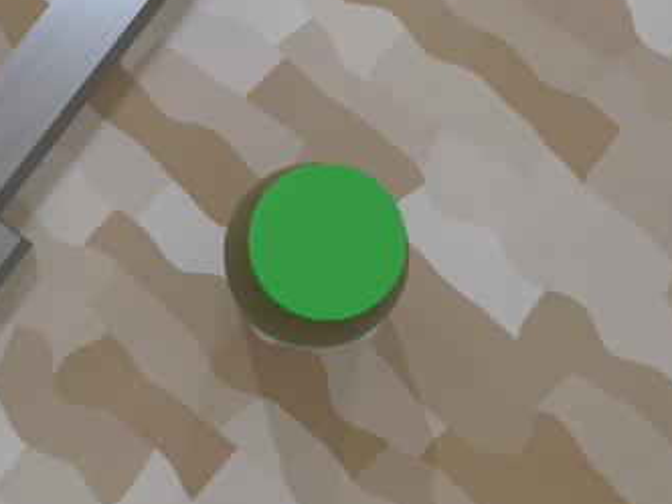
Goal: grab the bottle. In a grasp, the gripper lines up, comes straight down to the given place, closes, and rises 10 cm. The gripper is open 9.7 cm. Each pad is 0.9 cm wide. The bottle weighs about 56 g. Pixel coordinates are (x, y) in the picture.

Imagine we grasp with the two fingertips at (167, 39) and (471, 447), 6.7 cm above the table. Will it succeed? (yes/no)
yes
